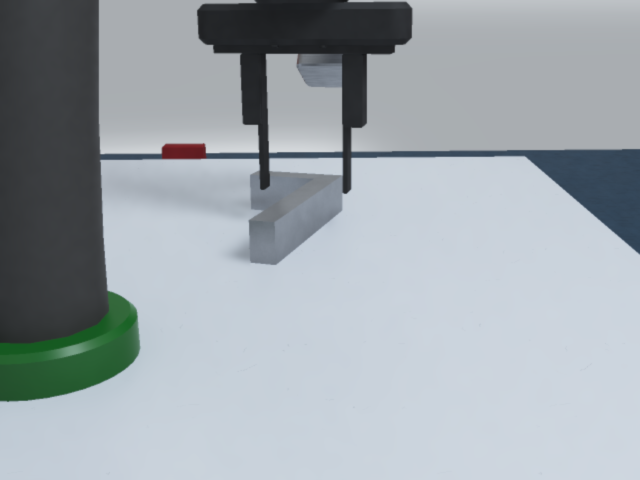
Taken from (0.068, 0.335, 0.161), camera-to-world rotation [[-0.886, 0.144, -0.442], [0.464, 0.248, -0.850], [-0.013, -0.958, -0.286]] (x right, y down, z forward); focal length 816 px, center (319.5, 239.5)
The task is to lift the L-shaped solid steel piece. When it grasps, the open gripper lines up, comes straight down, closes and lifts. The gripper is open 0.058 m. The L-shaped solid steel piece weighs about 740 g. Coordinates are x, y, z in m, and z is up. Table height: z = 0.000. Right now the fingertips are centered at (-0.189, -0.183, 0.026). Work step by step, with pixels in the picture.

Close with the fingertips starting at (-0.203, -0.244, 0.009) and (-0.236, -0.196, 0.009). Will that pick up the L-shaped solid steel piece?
Open fingertips: (287, 193) and (352, 201)
Their height above the table: 0.009 m
Way in: a finger hits the L-shaped solid steel piece at (280, 172).
Answer: No.
